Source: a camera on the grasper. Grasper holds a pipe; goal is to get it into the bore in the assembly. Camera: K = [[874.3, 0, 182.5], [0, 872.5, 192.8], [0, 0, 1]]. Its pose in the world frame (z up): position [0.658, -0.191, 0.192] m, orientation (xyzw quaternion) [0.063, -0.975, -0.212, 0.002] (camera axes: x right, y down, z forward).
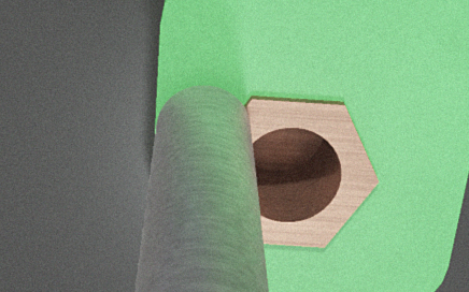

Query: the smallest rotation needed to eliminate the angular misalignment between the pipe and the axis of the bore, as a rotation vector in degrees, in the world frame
[3, 0, 0]

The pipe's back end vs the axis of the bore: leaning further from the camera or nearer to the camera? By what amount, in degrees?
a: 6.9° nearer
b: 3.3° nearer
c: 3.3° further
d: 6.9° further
c

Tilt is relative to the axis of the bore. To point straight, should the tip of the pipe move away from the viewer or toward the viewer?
away

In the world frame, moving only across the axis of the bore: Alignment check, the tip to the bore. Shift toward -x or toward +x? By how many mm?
-x, 15.4 mm

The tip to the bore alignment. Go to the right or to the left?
right

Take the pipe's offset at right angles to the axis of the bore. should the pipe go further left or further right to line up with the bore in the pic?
further right

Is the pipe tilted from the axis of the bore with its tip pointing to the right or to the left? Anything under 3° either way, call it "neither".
neither

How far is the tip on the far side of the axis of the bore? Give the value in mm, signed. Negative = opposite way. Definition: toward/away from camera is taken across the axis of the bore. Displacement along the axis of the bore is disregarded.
-10.3

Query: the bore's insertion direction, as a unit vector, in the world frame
[0.00, 0.00, -1.00]

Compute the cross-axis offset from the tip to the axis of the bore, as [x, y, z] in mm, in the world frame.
[-15.4, 6.5, 0.0]

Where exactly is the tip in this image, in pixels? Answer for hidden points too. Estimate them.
[203, 129]

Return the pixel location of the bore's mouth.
[289, 176]

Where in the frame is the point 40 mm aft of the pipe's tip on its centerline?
[202, 260]

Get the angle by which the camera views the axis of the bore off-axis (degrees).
23.9°

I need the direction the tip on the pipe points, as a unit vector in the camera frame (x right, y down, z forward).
[0.02, -0.47, 0.88]

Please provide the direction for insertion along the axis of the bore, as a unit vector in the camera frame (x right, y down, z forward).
[0.02, -0.41, 0.91]

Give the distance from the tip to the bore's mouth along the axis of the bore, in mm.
0.6 mm

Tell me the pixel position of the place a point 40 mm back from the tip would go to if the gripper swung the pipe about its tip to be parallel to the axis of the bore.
[202, 243]

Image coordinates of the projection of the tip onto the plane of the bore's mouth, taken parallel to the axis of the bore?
[203, 128]
